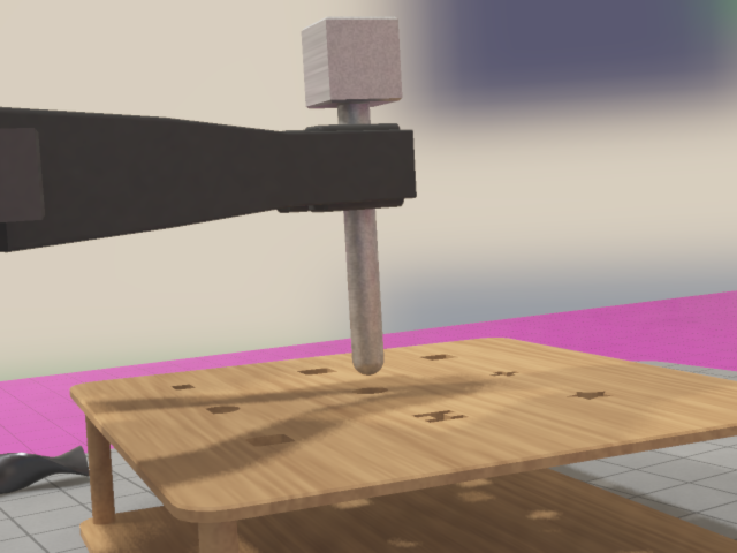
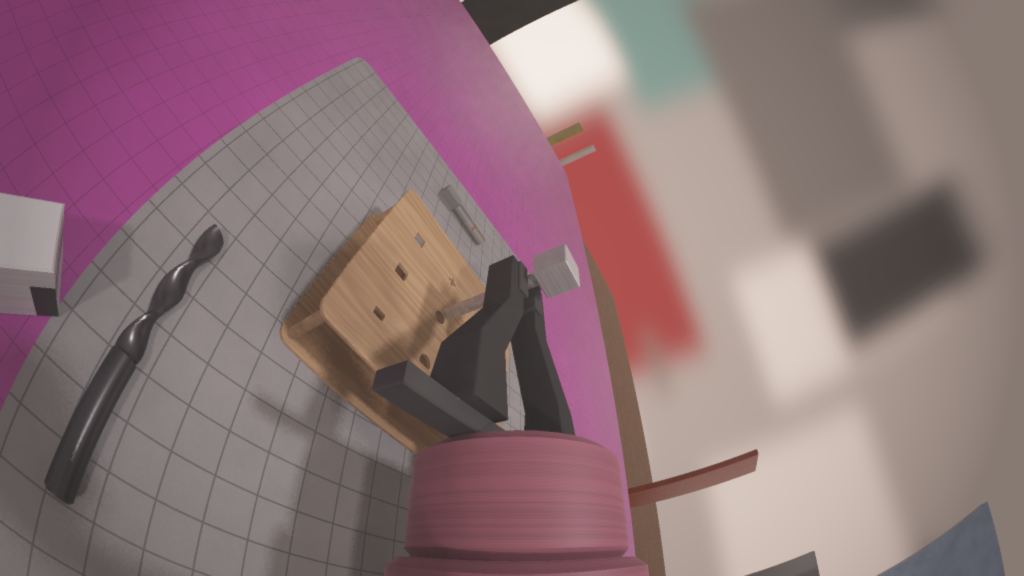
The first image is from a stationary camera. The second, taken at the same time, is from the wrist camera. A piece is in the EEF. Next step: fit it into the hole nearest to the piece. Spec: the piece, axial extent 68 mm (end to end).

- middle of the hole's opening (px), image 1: (370, 390)
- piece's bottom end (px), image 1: (369, 374)
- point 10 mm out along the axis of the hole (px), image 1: (367, 340)
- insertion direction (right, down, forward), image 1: [0.05, 1.00, 0.07]
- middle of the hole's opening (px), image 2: (439, 317)
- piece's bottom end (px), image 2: (444, 315)
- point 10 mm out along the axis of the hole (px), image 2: (455, 310)
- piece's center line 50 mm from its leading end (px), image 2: (535, 279)
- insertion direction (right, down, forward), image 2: [-0.87, 0.36, 0.34]
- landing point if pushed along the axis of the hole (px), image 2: (439, 317)
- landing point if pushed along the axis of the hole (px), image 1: (369, 390)

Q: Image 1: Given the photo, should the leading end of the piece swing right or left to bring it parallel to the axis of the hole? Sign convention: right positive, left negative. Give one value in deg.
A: 0

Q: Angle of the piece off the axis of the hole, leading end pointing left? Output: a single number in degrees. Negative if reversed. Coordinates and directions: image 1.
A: 0
